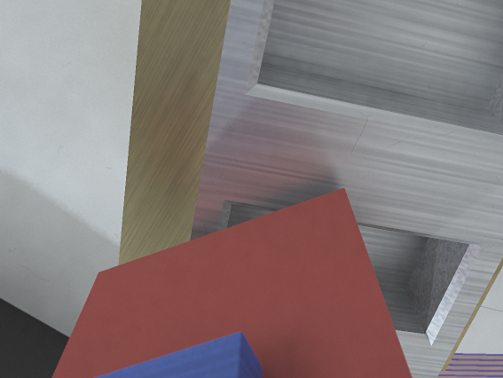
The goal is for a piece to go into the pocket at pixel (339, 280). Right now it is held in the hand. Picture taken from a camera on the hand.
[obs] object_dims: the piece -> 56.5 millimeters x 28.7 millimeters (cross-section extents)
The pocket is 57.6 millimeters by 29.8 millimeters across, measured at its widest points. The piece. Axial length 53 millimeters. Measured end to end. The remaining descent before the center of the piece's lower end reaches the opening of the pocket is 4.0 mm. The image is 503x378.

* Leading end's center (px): (243, 280)
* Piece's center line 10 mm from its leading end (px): (242, 311)
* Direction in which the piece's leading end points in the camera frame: [-0.06, -0.48, 0.88]
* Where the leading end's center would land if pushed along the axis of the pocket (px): (243, 268)
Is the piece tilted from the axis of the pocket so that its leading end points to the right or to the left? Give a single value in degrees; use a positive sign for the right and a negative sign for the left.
0
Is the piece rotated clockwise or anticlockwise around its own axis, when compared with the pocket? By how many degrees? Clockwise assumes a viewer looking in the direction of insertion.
33° anticlockwise
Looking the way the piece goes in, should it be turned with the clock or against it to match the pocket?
With it
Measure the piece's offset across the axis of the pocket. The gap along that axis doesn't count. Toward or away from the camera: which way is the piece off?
Toward the camera
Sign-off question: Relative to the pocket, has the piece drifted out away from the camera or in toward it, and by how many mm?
In toward the camera, 6.9 mm
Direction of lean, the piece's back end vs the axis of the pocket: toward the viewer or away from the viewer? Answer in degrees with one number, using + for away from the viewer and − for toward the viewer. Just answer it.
0
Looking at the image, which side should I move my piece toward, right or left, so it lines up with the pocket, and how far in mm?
Right, 22.1 mm
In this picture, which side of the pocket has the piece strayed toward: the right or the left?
It has strayed toward the left.
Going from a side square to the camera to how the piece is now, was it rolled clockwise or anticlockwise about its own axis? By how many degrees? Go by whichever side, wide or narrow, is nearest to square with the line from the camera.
23° anticlockwise
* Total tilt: 0°
